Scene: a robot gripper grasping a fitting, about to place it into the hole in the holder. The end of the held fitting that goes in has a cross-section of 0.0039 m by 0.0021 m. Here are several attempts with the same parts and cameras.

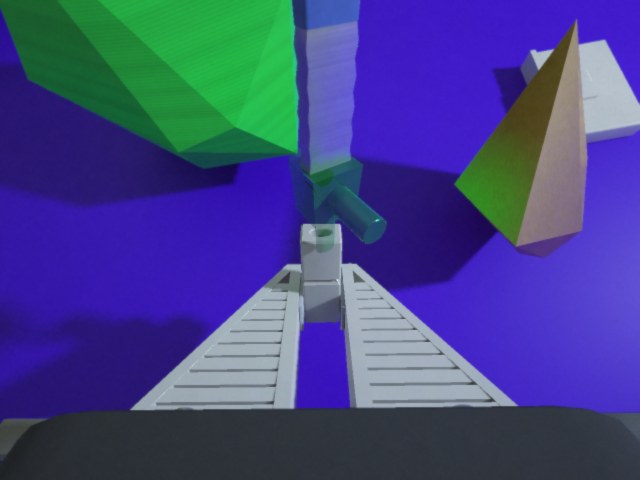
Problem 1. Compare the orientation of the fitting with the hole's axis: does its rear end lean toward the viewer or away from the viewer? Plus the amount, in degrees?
toward, 6°
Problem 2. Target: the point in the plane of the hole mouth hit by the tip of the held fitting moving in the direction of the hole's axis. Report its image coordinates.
[325, 249]

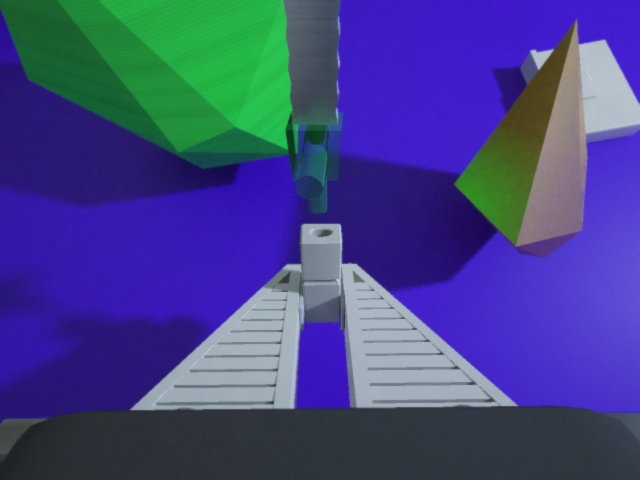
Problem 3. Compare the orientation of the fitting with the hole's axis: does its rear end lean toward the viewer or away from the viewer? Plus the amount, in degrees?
toward, 4°
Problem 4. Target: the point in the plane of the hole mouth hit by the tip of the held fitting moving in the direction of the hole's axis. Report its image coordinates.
[317, 225]

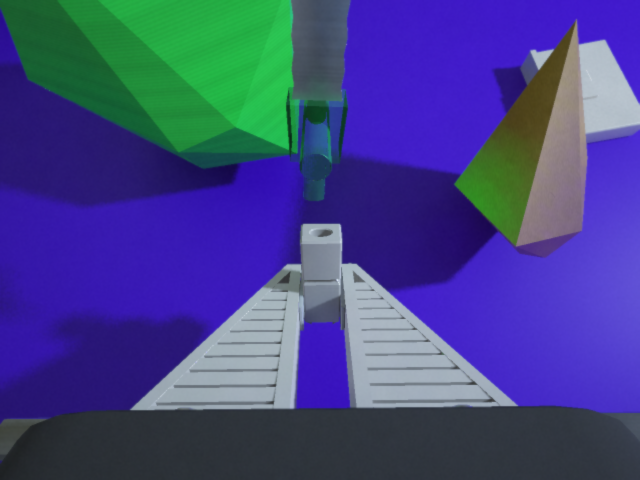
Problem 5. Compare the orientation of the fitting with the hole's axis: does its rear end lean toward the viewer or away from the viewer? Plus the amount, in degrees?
toward, 4°
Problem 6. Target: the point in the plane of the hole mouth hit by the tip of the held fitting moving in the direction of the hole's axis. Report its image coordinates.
[314, 234]

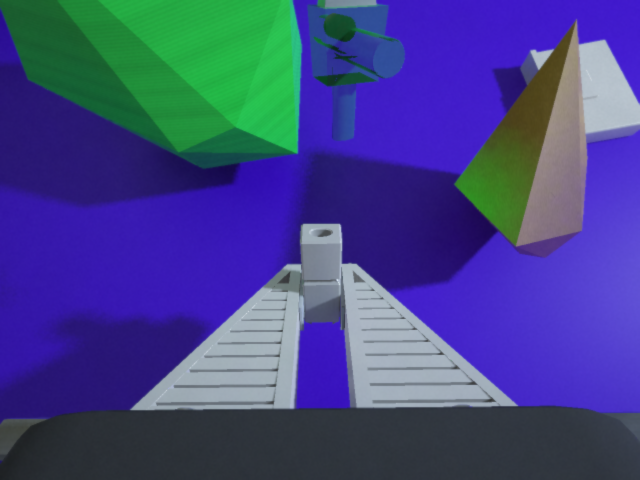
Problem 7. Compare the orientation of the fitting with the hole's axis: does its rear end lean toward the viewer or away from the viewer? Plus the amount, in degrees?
away, 2°
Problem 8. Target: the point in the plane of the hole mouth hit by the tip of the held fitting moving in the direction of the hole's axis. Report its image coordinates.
[340, 232]

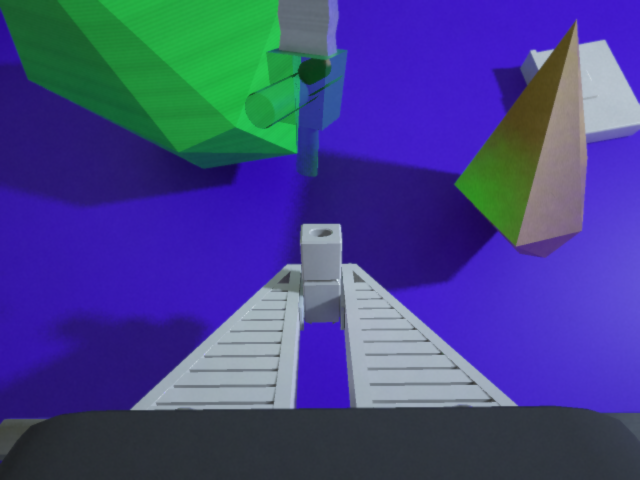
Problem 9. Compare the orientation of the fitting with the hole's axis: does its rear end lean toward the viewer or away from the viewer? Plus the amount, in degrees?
0°
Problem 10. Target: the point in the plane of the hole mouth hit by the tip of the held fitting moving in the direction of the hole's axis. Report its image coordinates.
[309, 241]

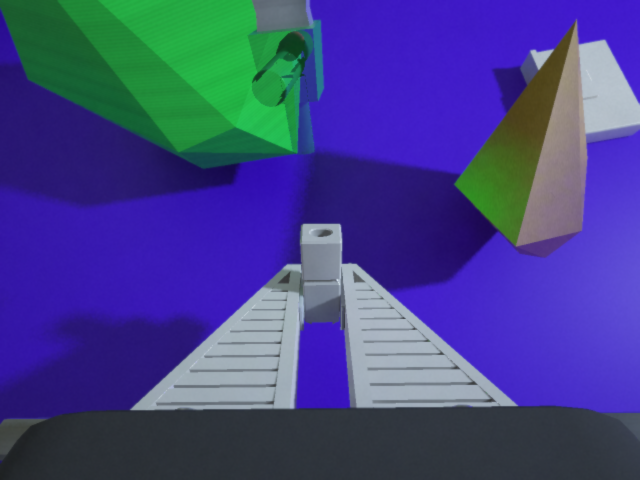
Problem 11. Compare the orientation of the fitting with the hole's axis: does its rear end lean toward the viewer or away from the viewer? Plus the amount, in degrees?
0°
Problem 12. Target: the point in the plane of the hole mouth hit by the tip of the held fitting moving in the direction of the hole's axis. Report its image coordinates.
[307, 232]
